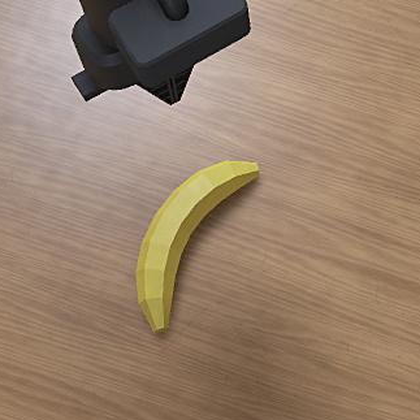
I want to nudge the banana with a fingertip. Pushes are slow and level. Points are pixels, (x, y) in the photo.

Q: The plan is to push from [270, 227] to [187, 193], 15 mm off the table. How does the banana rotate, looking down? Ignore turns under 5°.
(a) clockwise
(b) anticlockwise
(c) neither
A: b
